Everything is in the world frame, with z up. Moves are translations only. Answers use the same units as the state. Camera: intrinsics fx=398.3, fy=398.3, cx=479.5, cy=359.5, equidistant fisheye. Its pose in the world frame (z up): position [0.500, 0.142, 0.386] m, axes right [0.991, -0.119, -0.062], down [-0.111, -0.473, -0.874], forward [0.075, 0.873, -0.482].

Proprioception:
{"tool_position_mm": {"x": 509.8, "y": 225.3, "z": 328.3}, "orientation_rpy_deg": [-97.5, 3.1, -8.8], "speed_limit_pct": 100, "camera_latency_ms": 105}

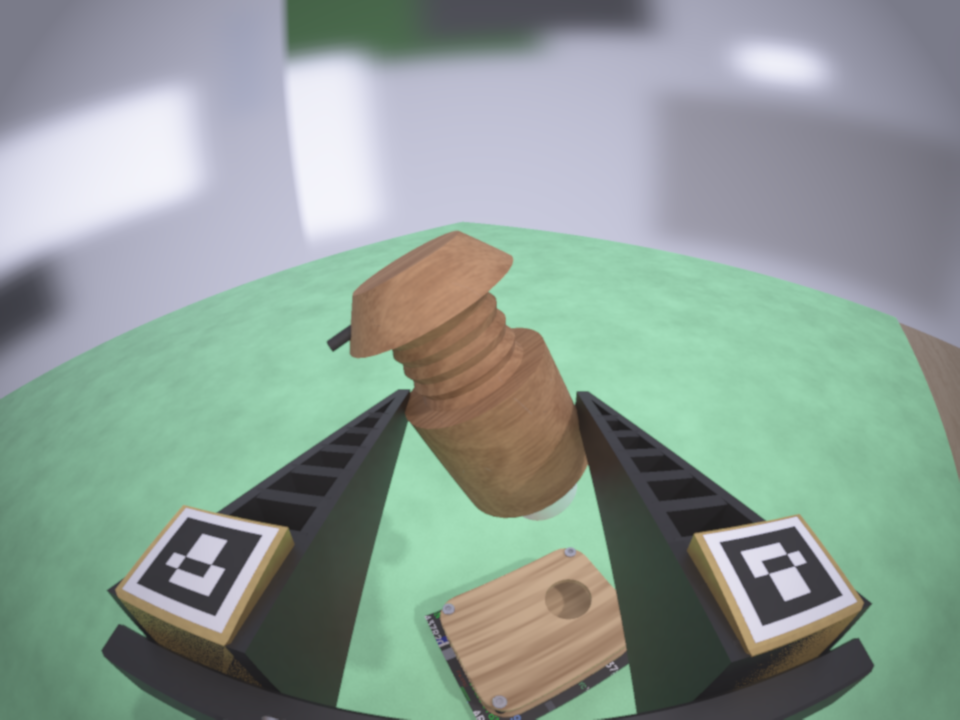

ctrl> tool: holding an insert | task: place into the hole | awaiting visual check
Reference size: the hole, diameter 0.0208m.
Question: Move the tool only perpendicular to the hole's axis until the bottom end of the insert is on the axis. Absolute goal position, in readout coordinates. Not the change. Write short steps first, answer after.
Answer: Now at {"x": 509.8, "y": 225.3, "z": 328.3}
Move by {"x": 13.7, "y": -2.4, "z": 0.0}
x: 509.8 + 13.7 = 523.5
y: 225.3 - 2.4 = 222.9
z: 328.3 + 0.0 = 328.3
So: {"x": 523.5, "y": 222.9, "z": 328.3}
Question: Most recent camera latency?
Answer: 105 ms
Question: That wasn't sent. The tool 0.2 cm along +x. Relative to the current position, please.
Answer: {"x": 2.0, "y": 0.0, "z": 0.0}
